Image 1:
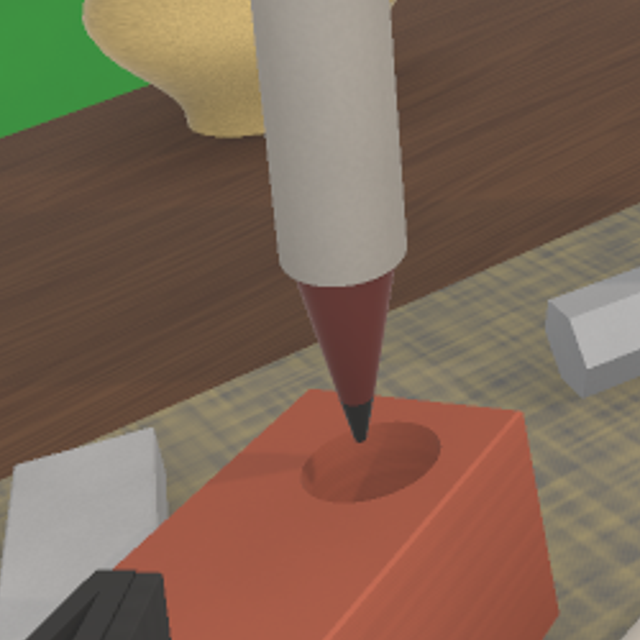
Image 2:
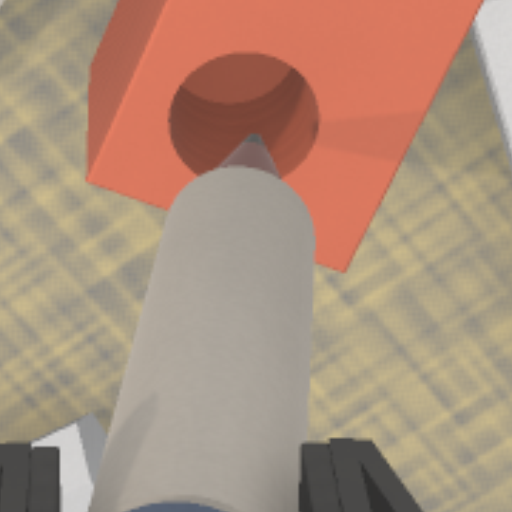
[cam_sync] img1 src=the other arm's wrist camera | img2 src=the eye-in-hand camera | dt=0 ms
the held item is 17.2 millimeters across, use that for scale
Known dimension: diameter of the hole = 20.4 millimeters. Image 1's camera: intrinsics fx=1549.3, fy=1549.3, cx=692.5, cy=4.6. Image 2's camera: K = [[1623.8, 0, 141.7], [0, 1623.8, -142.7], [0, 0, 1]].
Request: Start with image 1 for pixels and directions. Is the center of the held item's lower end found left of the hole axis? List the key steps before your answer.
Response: Leading end at (360, 438), hole at (371, 460)
Gap along the axis ≈ 3.1 mm
Pushed straight in, it lands at (364, 457)
Its miss has a component of 5.7 px left
Scale that way ≈ 7.11 px/mm
Offset = 5.7 / 7.11 = 0.8 mm
So: Yes

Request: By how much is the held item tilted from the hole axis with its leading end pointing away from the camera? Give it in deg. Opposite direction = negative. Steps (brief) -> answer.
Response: If it were straight, the held item would be seen about 60° from end-on
It's seen about 51° from end-on
Its rear end leans 60 - 51 = 9° closer to the camera, so its leading end points farther from the camera
So: 9

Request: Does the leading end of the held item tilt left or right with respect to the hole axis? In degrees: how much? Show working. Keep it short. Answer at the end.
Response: Leading end at (360, 438)
50 mm back along its center line: (333, 137)
If it were straight, that would be at (291, 120)
The difference has a component of 36.2 px right
At about 7.68 px/mm, that's 36.2 / 7.68 = 4.7 mm
Its rear end leans asin(4.7 / 50) = 5° that way, so its leading end points left
So: Left, 5°

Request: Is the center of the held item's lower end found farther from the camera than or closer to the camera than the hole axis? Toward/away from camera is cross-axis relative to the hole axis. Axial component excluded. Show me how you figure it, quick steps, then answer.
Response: Image 1: leading end at (360, 438), hole at (371, 460)
Image 2: leading end at (254, 139), hole at (244, 121)
Let g be the gap along the axis, d the offset away from image 1's camera, and s the offset to the right in image 1
s ≈ -0.8 mm
In image 1 it looks 3.4 mm out along the axis: 0.86 g + 0.51 d = 3.4
In image 2 it looks 2.6 mm out along the axis: 0.46 g + 0.88 d + 0.11 s = 2.6
Solving: g = 3.1 mm, d = 1.4 mm
So: Farther
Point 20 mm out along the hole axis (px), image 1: (345, 338)
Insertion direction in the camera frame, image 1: [0.13, 0.95, 0.29]
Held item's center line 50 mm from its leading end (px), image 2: (228, 308)
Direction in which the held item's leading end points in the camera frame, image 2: [0.12, -0.18, 0.98]
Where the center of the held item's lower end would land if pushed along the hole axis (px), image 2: (252, 128)

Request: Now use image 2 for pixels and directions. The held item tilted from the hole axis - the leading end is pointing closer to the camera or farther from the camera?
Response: Farther

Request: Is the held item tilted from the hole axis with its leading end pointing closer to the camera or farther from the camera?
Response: Farther
